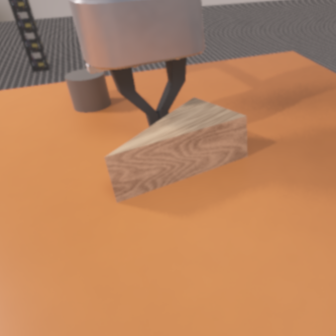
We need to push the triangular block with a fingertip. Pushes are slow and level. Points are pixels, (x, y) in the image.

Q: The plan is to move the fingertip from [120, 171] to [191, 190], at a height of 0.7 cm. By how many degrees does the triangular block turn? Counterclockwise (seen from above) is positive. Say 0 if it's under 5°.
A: 52
